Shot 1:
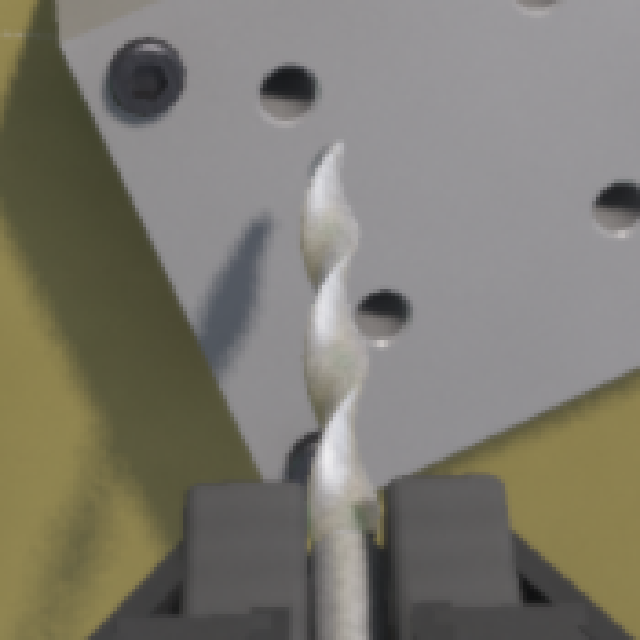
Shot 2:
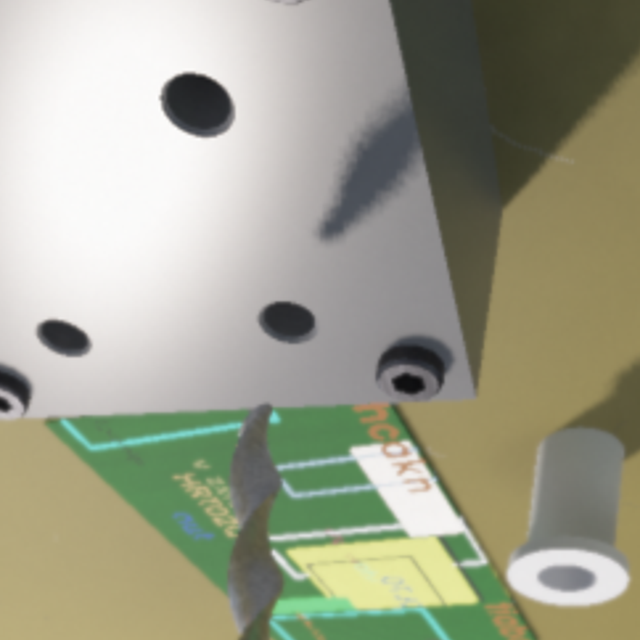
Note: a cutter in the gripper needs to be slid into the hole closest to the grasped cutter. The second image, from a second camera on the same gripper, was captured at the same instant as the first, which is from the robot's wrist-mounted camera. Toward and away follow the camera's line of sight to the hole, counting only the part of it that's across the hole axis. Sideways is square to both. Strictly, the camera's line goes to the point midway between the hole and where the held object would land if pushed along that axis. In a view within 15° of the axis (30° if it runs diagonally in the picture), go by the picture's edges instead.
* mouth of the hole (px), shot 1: (288, 95)
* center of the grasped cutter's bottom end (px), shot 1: (326, 160)
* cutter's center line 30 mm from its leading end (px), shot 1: (342, 494)
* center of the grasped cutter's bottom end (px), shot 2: (256, 421)
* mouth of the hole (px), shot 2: (288, 323)
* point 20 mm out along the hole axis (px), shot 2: (250, 509)
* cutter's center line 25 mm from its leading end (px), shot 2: (256, 632)
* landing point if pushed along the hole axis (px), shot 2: (277, 316)
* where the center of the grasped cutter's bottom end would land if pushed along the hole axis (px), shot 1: (300, 102)
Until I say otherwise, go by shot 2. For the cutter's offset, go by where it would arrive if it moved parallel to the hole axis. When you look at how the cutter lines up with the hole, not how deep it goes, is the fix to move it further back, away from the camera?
Yes
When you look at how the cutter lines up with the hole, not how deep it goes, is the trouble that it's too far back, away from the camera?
No
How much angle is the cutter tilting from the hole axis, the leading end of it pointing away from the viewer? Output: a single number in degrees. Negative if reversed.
19
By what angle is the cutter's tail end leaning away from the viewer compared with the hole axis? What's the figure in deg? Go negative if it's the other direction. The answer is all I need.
-19
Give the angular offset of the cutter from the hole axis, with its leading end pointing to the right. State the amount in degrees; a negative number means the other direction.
-8
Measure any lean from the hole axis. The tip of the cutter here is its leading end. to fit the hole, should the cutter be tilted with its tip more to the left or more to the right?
right
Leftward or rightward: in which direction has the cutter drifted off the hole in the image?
Leftward
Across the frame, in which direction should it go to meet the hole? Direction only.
right
